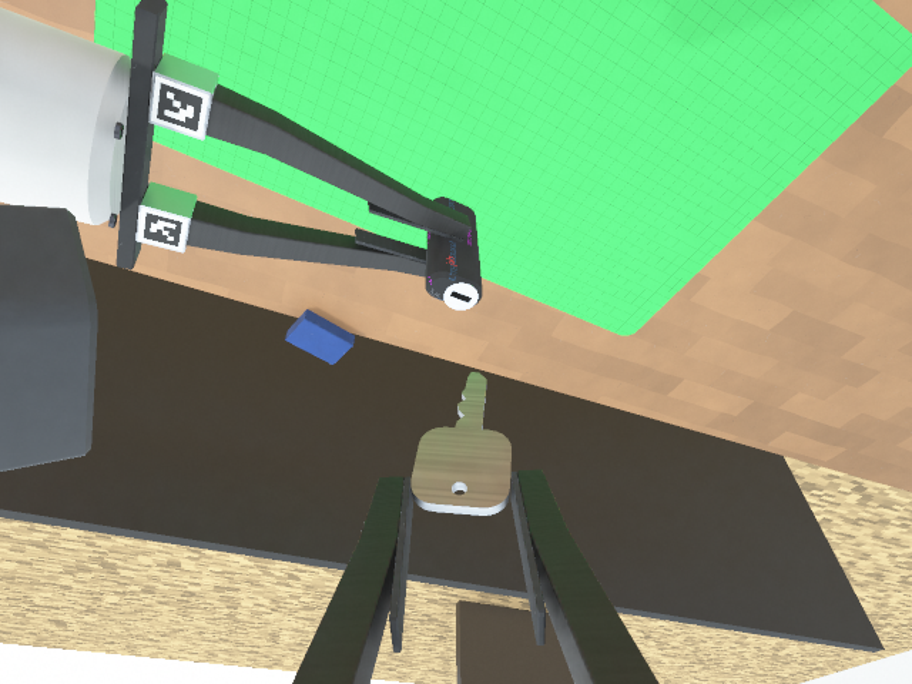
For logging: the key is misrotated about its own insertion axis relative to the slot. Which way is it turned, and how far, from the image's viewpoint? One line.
counterclockwise 28 degrees
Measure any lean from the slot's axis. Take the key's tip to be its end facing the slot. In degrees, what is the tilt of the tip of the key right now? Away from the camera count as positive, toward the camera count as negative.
+5°
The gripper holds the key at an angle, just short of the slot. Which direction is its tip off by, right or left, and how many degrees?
Right, 8 degrees
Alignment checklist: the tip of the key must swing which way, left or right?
left
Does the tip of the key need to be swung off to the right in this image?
No.
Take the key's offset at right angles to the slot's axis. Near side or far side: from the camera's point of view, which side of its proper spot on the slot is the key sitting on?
Near side
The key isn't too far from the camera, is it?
No, it isn't.
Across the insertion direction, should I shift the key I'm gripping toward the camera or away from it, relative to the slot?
I should shift it away from the camera.
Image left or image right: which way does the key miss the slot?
Image right
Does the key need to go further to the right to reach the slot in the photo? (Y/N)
N
